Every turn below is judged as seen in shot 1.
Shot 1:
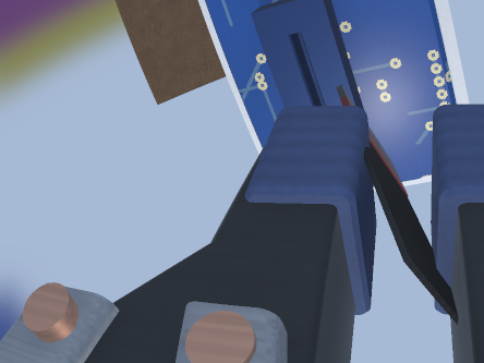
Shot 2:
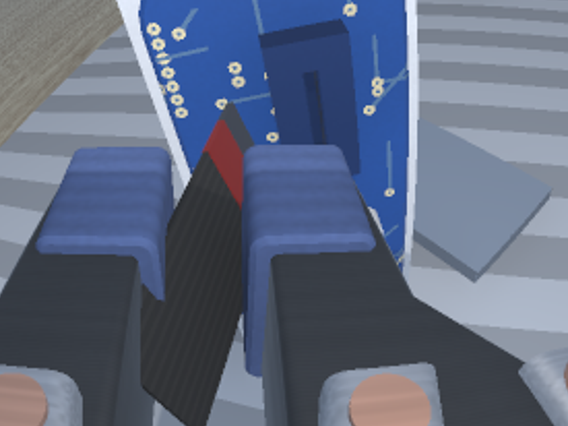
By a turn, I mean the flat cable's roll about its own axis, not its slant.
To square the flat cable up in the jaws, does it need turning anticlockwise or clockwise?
clockwise
